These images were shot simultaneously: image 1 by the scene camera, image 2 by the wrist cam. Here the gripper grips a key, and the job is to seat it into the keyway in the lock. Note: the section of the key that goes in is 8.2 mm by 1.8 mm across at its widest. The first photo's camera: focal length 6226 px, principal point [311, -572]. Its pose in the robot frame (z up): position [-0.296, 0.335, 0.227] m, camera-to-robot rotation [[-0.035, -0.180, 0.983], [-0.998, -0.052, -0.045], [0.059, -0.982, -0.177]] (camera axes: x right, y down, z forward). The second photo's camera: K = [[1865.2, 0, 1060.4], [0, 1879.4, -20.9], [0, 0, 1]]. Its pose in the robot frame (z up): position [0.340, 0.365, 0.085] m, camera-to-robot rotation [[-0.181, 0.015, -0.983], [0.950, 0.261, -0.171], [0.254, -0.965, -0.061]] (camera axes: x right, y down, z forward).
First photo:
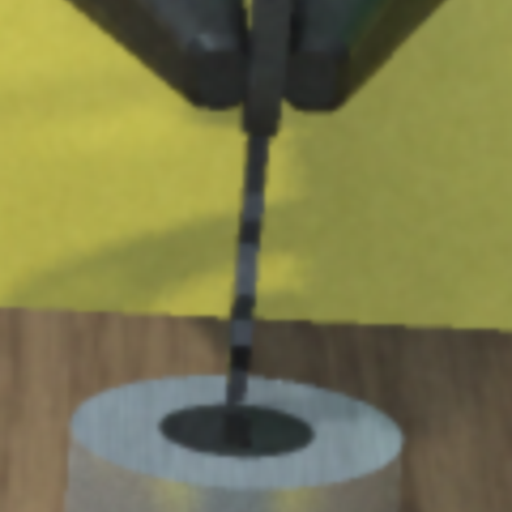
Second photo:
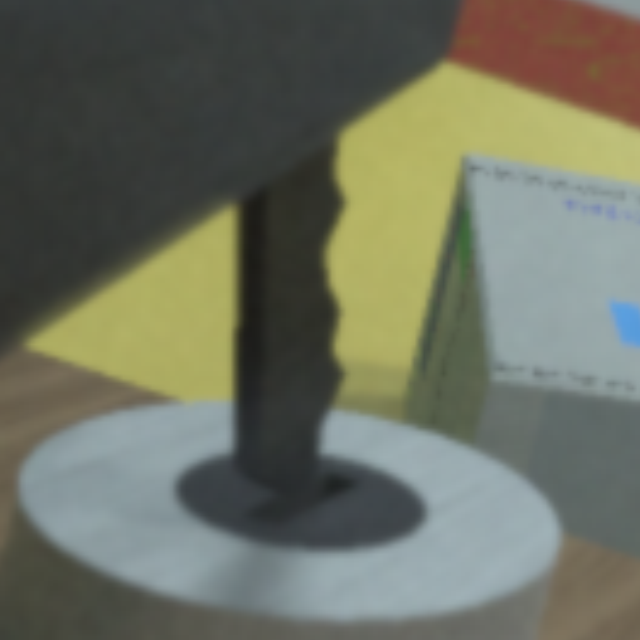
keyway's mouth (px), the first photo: [236, 430]
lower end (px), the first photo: [234, 402]
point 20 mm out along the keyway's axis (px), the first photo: [249, 218]
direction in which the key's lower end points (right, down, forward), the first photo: [-0.09, 0.99, -0.10]
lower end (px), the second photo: [291, 480]
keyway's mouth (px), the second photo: [304, 498]
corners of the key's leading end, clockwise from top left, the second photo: [264, 487], [290, 465], [318, 473], [292, 496]
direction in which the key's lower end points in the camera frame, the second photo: [-0.15, 0.94, 0.32]
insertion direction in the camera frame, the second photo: [-0.25, 0.97, 0.06]
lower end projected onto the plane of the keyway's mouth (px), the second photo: [284, 511]
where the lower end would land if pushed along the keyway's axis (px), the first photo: [233, 421]

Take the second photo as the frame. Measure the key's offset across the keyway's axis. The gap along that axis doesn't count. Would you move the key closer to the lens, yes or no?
No

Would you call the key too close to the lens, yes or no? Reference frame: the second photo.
Yes

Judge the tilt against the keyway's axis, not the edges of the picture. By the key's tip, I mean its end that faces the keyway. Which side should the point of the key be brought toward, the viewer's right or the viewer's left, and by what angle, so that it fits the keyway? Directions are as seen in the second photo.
The viewer's left, 10°

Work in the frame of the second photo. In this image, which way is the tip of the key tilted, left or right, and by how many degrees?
Right, 10 degrees

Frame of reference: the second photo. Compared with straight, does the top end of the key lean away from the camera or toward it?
toward

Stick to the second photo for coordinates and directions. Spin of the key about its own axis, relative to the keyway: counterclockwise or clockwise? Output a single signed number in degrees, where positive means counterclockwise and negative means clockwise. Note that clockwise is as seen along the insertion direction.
0
